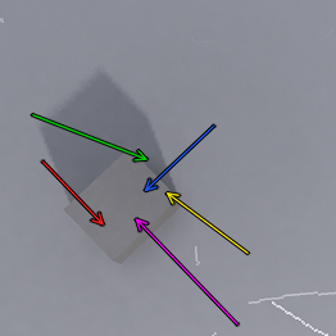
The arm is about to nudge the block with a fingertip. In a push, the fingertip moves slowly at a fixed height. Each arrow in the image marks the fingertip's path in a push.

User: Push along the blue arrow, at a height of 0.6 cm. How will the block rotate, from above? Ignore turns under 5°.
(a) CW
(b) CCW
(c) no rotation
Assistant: c
